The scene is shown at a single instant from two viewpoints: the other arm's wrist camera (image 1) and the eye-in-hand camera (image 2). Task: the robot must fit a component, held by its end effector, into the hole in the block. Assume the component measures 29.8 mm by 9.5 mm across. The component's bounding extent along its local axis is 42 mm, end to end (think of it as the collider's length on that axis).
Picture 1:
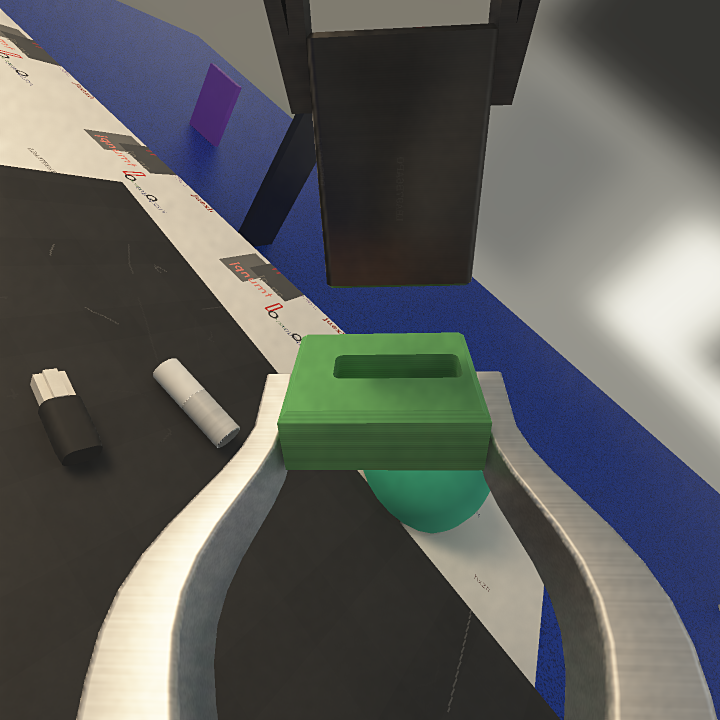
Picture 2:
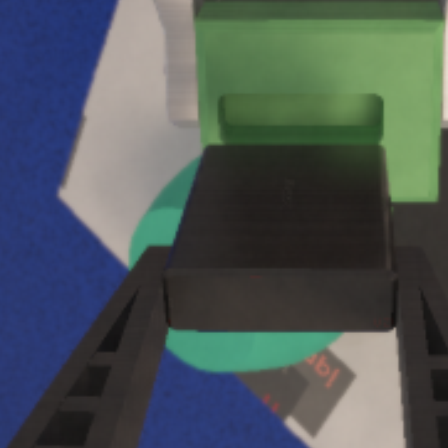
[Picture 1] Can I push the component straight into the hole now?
Yes. It's lined up and straight, so push it straight in.

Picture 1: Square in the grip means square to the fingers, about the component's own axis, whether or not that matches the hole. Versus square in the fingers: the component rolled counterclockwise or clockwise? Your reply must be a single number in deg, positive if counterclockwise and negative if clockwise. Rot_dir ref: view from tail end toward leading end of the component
0
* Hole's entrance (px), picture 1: (396, 365)
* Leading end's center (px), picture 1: (397, 279)
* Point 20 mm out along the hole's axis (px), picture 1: (397, 289)
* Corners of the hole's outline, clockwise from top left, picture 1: (336, 355), (457, 353), (464, 377), (332, 378)
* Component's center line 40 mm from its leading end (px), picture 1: (400, 48)
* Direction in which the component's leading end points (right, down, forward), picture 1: [0.04, 0.84, 0.55]
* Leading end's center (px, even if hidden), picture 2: (294, 168)
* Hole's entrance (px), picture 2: (300, 119)
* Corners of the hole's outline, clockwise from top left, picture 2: (216, 94), (383, 93), (383, 145), (219, 145)
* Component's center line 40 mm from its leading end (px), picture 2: (280, 294)
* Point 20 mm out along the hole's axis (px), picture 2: (295, 162)
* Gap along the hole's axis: 22.4 mm
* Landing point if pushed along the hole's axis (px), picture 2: (300, 119)
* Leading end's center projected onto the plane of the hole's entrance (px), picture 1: (396, 365)
